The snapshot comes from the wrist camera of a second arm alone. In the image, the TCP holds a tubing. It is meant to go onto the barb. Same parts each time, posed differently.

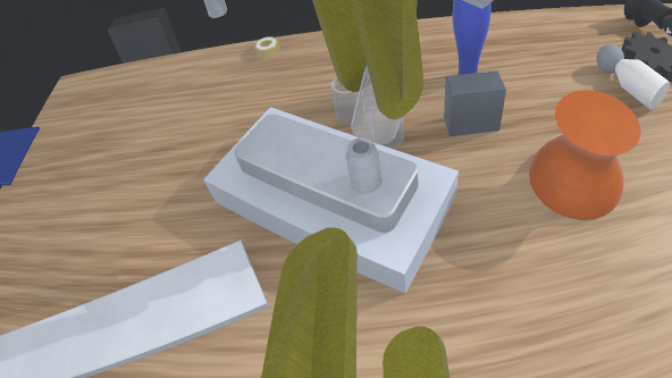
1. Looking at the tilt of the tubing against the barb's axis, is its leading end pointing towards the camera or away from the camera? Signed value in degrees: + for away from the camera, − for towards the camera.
-4

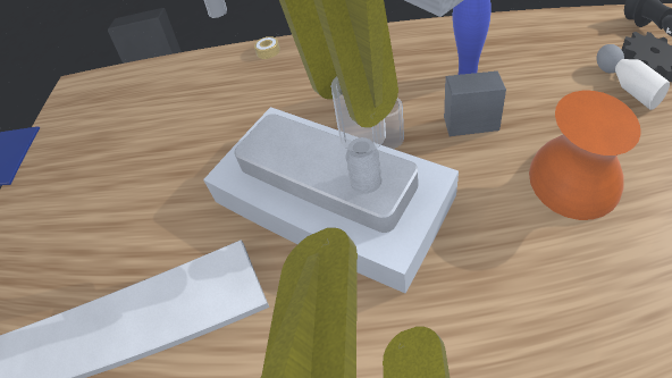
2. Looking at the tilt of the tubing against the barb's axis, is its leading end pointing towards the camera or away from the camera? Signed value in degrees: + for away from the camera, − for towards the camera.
0
